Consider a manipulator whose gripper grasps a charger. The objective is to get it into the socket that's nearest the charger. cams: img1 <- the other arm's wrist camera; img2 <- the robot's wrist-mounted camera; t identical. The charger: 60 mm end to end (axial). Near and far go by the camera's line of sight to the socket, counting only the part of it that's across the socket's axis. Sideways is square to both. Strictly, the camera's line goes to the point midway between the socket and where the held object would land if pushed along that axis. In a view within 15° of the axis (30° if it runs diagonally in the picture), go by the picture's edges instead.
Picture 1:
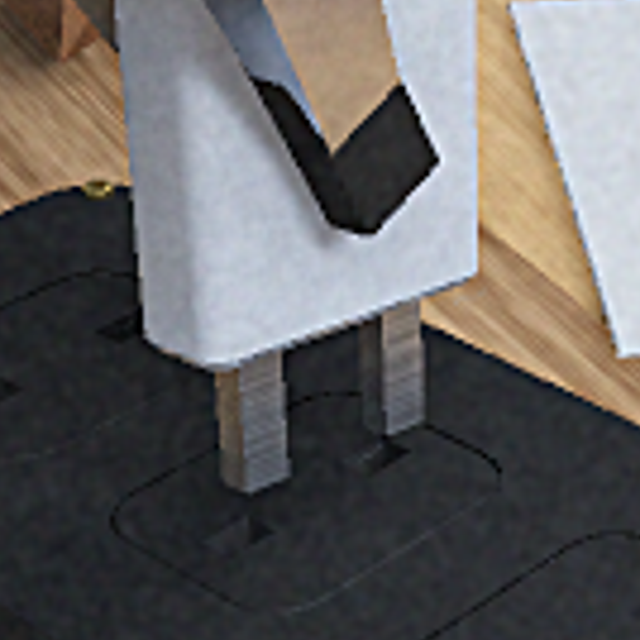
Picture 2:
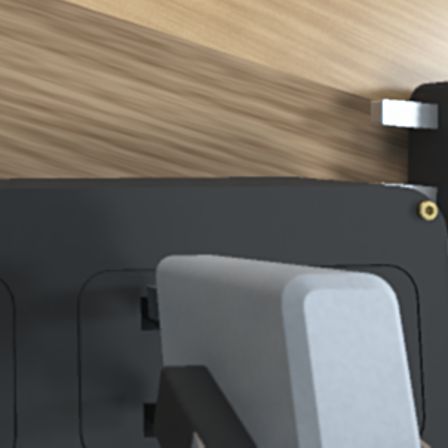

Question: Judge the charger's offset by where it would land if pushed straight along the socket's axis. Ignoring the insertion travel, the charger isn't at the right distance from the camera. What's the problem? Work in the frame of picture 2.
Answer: It's too close to the camera.

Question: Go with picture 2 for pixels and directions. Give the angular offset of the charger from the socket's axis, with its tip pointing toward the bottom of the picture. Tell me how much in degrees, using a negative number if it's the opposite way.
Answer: 2.7

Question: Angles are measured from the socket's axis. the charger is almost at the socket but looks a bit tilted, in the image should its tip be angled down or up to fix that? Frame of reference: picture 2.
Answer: its tip should be angled up.

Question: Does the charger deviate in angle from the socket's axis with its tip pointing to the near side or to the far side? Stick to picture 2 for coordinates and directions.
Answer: Far side

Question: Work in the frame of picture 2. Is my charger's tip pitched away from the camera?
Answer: Yes.
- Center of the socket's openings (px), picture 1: [309, 495]
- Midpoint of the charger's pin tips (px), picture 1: [327, 455]
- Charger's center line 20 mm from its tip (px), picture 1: [318, 294]
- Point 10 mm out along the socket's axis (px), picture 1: [302, 424]
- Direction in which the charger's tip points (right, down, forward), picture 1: [-0.04, 0.86, 0.50]
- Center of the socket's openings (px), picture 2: [152, 366]
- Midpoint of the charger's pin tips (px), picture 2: [161, 356]
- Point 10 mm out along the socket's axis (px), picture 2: [177, 385]
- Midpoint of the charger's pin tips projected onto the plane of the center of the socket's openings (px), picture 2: [152, 350]
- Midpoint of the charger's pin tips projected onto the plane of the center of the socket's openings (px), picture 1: [329, 483]

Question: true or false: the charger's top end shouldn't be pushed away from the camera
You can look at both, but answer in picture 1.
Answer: true
